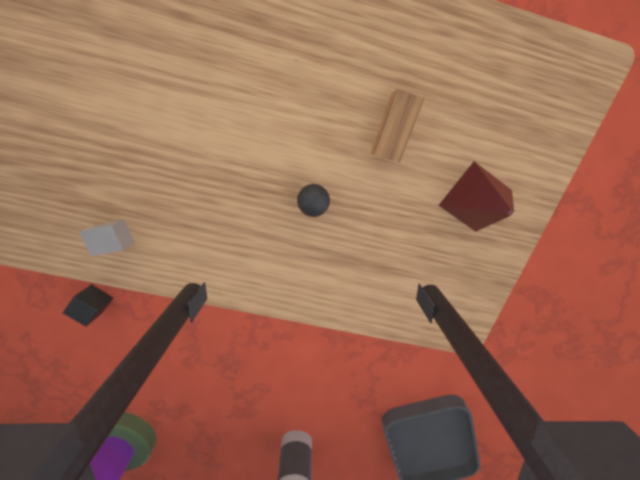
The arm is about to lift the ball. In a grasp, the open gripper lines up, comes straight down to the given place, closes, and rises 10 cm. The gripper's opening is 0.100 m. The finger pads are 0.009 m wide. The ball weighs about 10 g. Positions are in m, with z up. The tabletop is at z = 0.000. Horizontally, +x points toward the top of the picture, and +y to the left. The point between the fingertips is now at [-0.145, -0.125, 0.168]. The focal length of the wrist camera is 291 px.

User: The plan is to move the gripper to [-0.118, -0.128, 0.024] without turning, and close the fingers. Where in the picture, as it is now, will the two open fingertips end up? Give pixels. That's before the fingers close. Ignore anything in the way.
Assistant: [261, 182] and [371, 184]

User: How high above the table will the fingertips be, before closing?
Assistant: 0.024 m

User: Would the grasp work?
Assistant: No

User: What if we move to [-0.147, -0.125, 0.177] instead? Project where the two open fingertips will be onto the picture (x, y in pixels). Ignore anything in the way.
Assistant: [199, 304] and [423, 305]

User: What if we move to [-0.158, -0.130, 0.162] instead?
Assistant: [224, 307] and [420, 308]

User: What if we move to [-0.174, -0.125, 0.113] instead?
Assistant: [240, 286] and [385, 287]

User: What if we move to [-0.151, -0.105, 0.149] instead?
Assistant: [182, 281] and [367, 282]
